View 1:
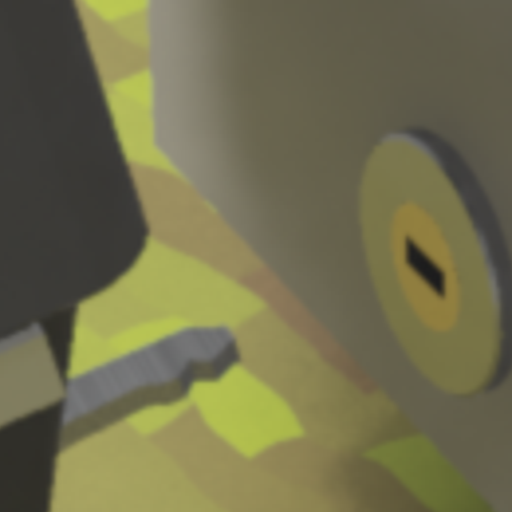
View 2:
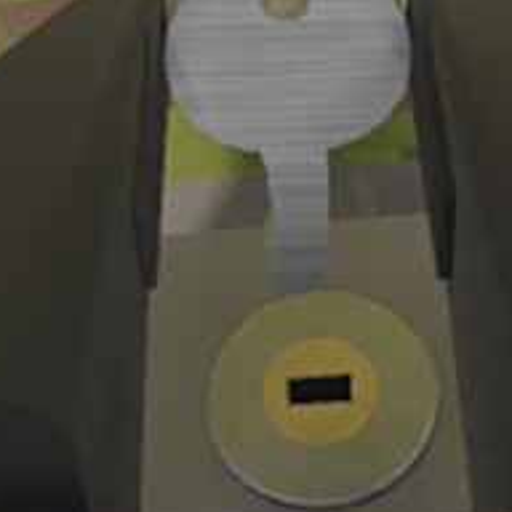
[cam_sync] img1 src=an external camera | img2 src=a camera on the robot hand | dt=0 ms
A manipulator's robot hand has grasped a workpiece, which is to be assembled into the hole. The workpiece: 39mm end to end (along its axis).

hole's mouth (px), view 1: (425, 267)
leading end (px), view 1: (234, 342)
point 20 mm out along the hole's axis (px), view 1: (231, 329)
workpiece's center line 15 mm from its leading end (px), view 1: (81, 410)
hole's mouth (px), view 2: (319, 389)
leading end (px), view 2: (296, 284)
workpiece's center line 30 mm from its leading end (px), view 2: (286, 39)
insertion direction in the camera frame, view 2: [0.17, 0.61, 0.77]
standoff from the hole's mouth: 20 mm
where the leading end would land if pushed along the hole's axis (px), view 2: (319, 376)
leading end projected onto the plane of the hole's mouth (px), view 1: (424, 281)
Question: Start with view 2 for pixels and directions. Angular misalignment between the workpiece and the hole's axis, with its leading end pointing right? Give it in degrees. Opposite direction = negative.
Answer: -8
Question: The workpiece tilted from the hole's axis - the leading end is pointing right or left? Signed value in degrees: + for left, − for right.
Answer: 8
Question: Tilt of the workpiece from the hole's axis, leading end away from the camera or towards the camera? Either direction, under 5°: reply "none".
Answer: towards
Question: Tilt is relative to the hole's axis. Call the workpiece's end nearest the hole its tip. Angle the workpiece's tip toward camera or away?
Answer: away
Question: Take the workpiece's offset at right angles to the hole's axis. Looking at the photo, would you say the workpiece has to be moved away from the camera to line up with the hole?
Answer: No
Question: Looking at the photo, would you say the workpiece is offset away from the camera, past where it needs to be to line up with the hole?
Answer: Yes
